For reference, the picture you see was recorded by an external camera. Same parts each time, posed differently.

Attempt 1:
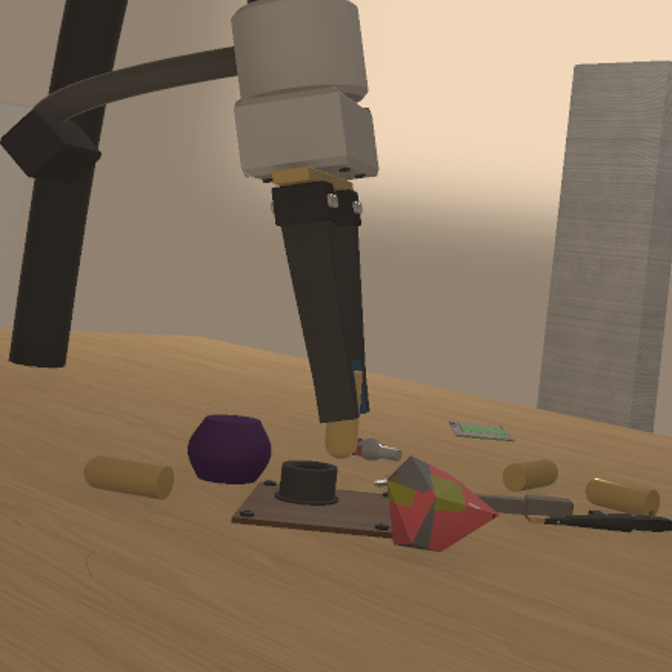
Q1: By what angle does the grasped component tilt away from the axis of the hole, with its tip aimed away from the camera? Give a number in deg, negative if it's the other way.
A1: 0
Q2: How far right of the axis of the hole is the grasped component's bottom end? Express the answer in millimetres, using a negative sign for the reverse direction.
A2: 13.3

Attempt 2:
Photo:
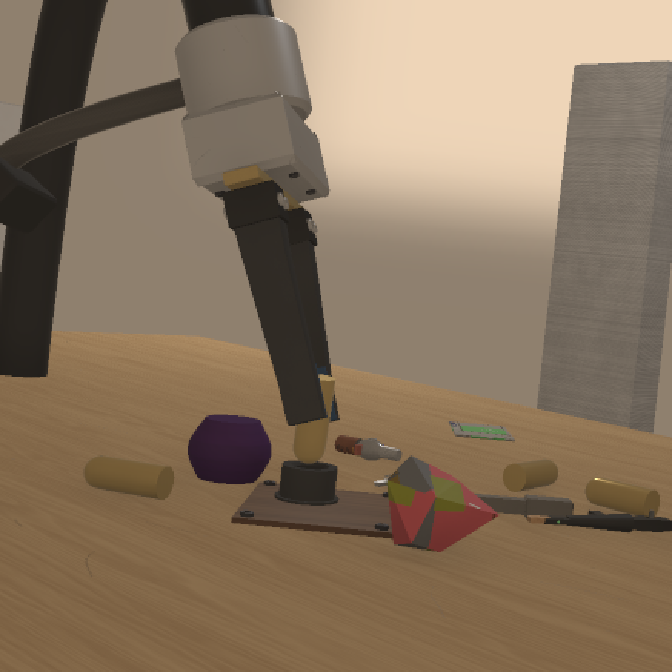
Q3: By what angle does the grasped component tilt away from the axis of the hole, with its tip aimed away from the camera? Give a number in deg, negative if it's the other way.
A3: 5
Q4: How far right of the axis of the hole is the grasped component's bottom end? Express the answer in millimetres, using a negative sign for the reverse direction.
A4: -1.5

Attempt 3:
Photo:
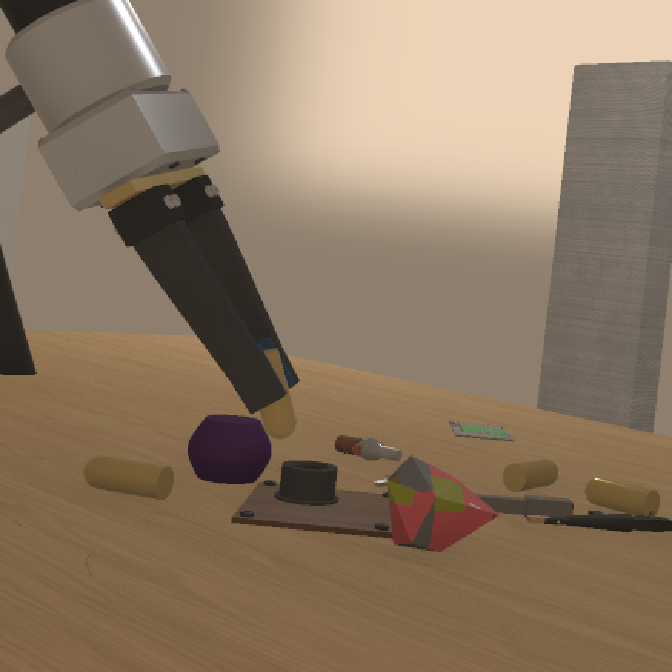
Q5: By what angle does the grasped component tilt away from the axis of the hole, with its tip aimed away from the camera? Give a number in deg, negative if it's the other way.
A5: 4
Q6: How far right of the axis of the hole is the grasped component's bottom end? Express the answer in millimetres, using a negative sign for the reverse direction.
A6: -13.2

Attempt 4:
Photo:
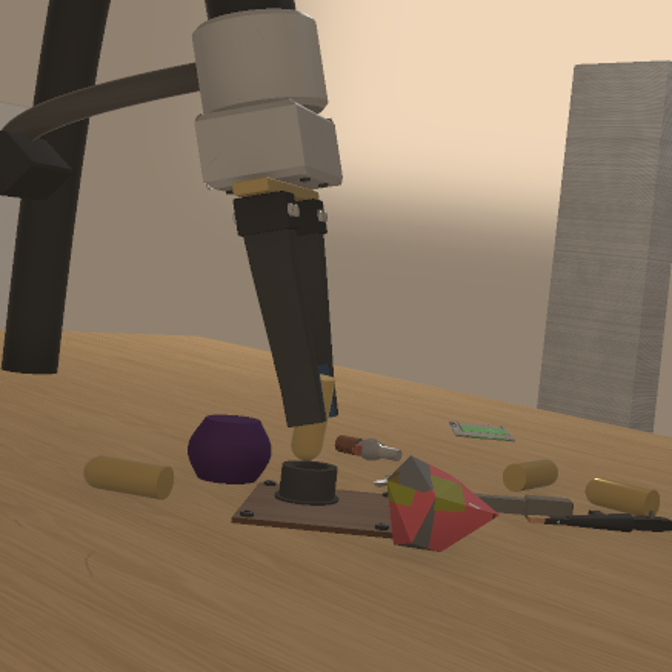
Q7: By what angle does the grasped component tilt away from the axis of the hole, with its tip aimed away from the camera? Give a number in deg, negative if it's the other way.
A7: 4
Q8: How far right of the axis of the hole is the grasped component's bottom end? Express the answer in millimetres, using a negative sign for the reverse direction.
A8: -3.2

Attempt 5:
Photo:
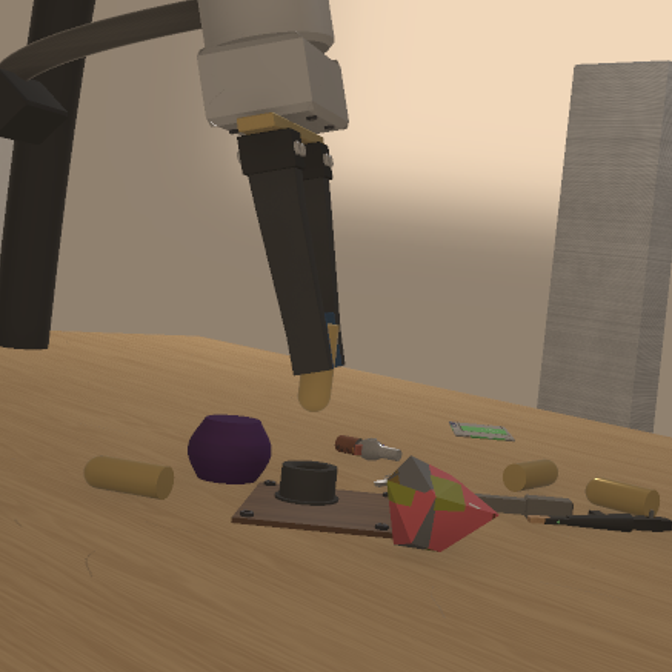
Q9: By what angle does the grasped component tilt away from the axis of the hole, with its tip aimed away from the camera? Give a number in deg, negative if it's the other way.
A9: -1
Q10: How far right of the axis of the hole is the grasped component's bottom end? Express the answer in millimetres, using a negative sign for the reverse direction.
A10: -1.6

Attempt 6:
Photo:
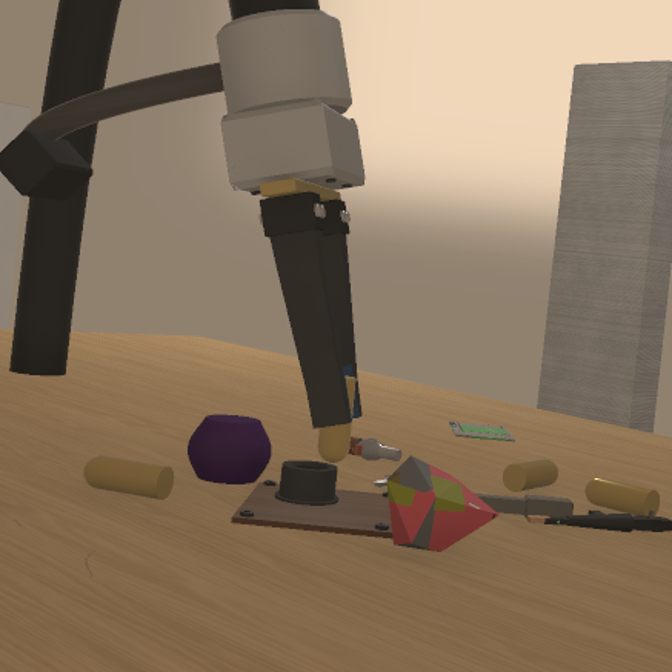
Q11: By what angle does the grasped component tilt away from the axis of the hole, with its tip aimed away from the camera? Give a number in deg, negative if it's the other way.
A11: 1
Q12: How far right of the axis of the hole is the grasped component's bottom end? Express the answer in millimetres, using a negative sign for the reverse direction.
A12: 10.1

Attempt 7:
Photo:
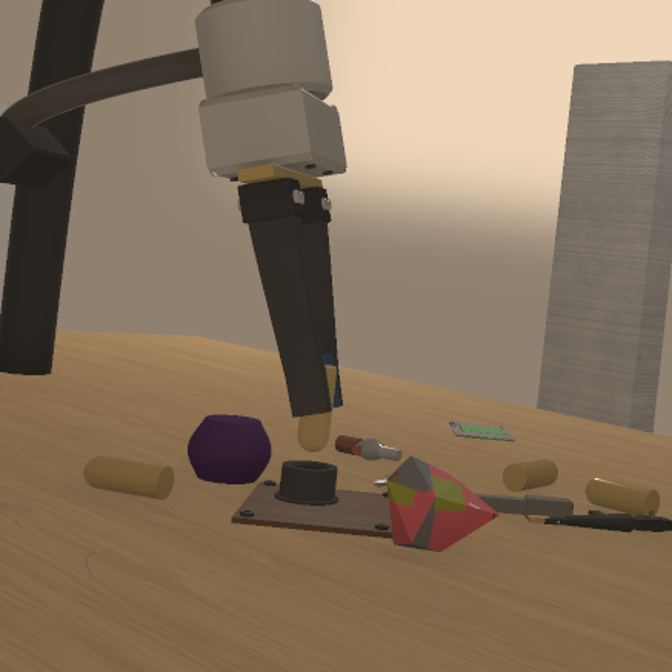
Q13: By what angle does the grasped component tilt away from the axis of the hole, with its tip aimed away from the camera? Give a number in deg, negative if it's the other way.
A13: 0
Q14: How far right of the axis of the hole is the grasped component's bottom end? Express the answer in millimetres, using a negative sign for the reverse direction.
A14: 0.0
